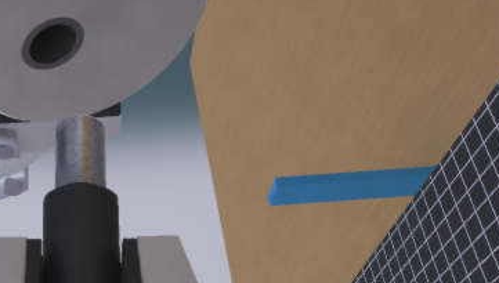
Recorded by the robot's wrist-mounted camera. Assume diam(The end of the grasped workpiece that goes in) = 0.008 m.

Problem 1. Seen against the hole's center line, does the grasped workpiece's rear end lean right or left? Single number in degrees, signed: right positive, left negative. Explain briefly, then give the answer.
Leading end at (79, 123)
20 mm back along its center line: (81, 236)
If it were straight, that would be at (127, 224)
The difference has a component of 47.3 px left
At about 6.63 px/mm, that's 47.3 / 6.63 = 7.1 mm
Its rear end leans asin(7.1 / 20) = 21° that way, so its leading end points right
Answer: -21

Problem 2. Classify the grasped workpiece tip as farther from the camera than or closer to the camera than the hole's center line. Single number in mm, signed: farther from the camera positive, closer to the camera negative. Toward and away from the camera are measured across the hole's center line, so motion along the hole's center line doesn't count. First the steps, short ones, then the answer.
Leading end at (79, 123), hole at (52, 44)
Gap along the axis ≈ 13.1 mm
Pushed straight in, it lands at (51, 64)
Its miss has a component of 17.7 px farther from the camera
Scale that way ≈ 4.07 px/mm
Offset = 17.7 / 4.07 = 4.3 mm
Answer: 4.3

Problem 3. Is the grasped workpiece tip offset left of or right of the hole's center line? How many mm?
left, 1.6 mm
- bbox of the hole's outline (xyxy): [29, 23, 76, 63]
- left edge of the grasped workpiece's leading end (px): (63, 126)
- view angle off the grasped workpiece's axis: 57°
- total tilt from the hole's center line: 21°
